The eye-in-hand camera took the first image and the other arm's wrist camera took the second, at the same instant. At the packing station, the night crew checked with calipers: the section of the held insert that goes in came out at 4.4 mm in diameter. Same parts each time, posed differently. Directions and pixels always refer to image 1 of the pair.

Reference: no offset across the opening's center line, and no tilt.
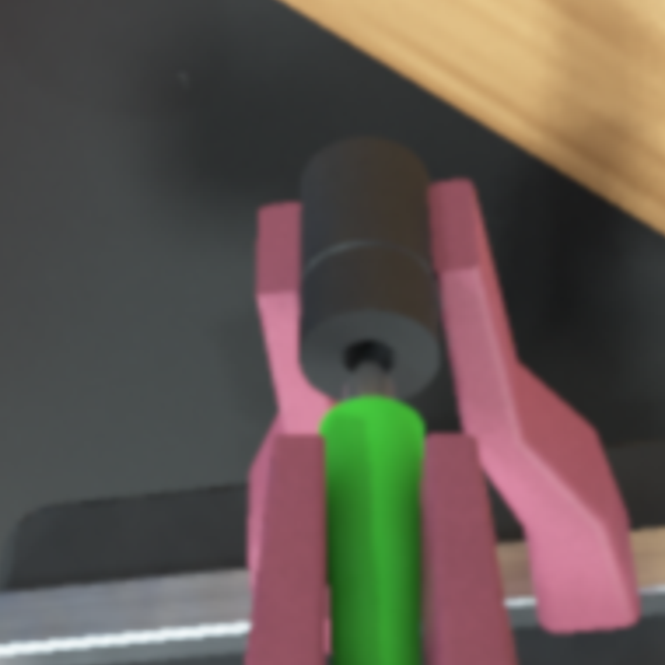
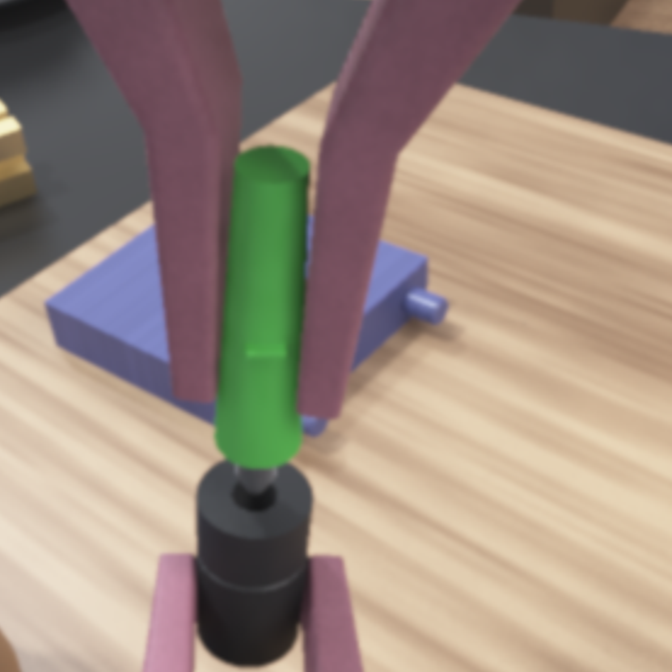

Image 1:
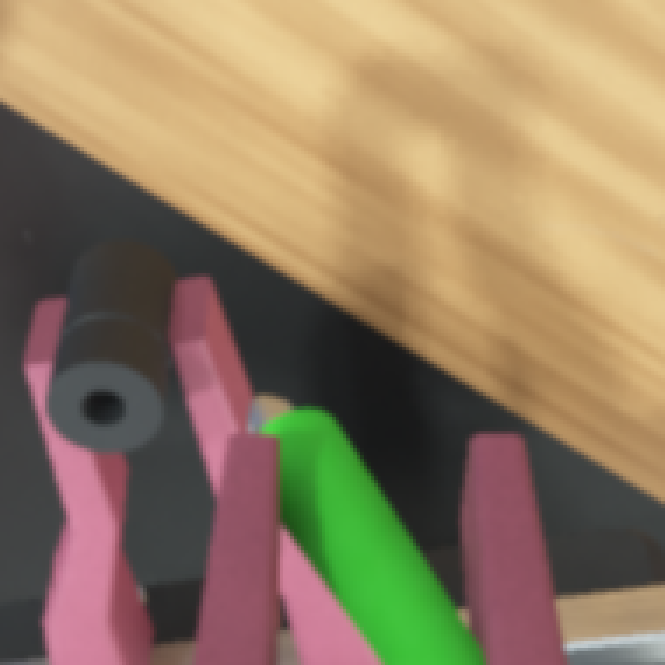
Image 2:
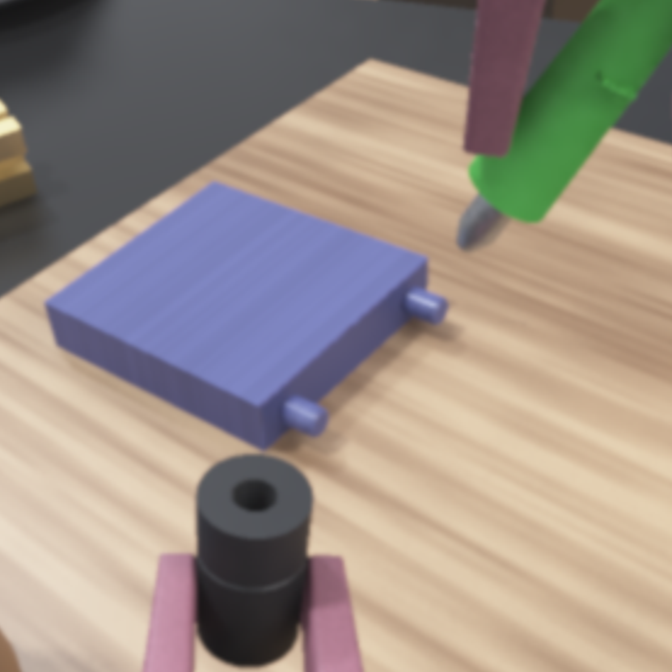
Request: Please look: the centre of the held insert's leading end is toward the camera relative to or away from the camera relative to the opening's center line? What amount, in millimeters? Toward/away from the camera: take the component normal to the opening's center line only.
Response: toward, 21 mm

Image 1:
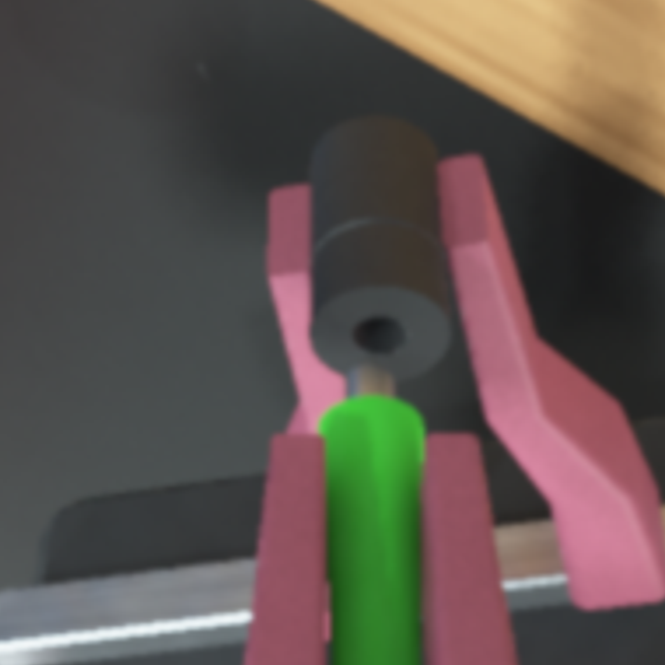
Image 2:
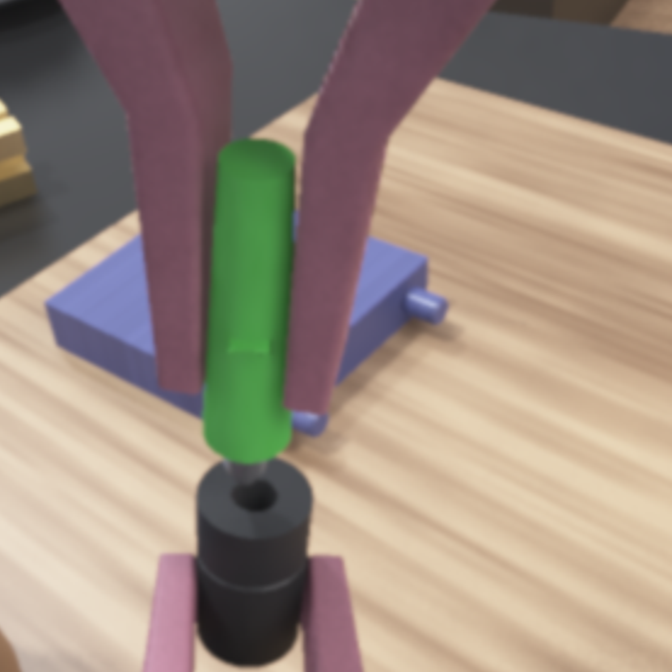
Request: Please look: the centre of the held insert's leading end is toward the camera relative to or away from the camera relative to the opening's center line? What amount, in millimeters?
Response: away, 1 mm

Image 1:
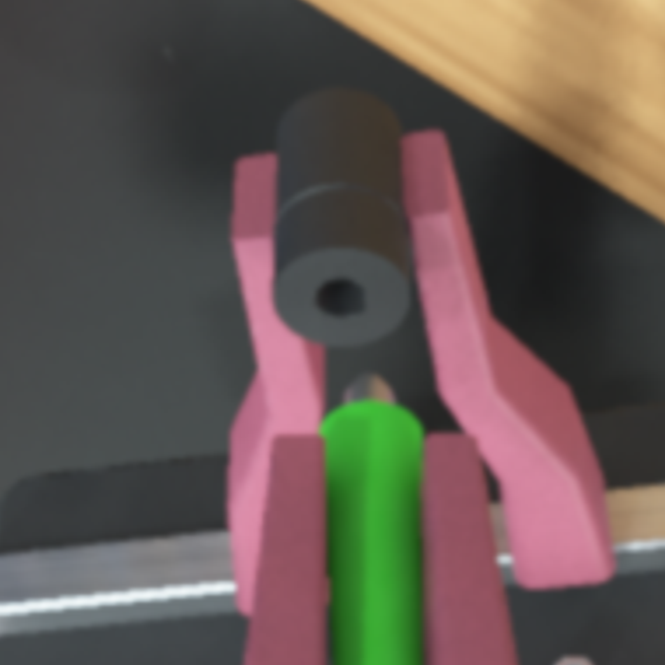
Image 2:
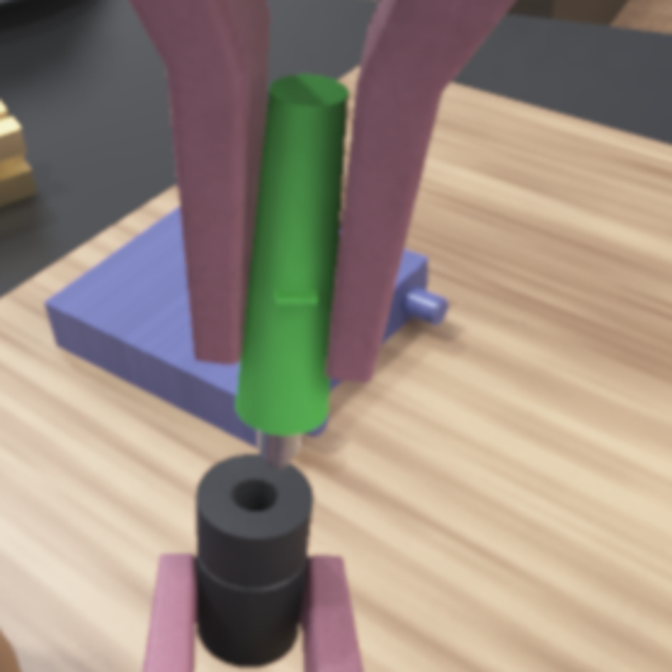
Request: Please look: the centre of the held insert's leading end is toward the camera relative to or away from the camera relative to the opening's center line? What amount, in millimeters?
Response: away, 3 mm
